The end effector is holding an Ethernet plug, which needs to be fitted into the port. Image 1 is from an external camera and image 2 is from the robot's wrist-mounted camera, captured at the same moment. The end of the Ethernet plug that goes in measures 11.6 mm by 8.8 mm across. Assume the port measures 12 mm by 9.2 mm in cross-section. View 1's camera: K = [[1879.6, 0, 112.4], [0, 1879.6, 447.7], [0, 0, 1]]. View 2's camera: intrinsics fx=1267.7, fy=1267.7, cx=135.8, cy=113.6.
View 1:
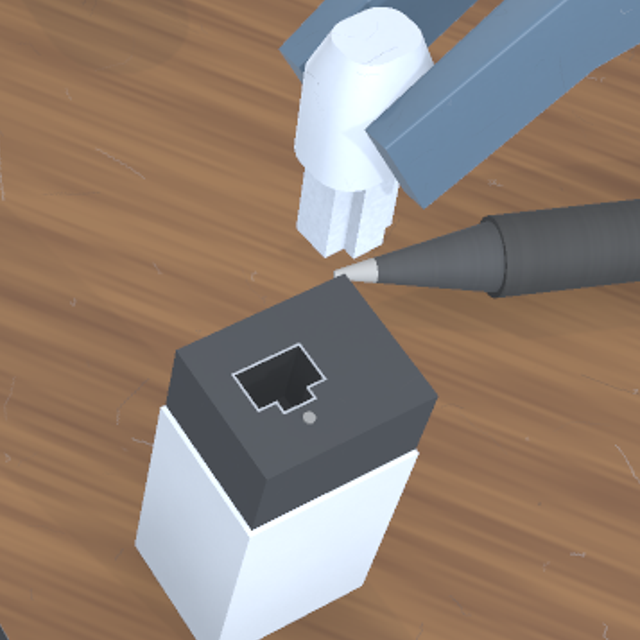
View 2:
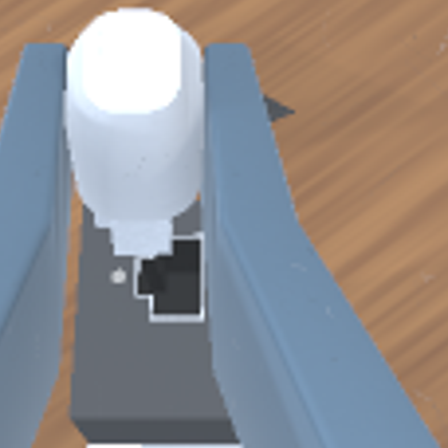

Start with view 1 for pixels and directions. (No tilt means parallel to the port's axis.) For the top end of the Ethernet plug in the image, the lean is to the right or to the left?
left
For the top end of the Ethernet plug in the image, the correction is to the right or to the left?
right
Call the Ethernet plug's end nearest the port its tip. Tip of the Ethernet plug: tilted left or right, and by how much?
Right by 5°
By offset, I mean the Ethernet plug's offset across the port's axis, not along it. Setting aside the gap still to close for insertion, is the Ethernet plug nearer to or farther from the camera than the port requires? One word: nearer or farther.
farther
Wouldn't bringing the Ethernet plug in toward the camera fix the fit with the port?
Yes
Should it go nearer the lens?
Yes
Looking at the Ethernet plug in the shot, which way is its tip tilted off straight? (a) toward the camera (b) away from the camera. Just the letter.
a
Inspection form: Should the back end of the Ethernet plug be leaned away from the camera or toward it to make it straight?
The back end should be leaned 4° toward the camera.
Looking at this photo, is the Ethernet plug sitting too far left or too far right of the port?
It's sitting too far right.
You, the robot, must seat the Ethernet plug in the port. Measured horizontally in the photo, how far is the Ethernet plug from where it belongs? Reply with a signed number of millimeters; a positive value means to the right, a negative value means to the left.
+2.9 mm
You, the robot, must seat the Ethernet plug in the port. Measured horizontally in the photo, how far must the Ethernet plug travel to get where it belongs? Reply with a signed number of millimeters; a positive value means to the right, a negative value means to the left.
-2.9 mm
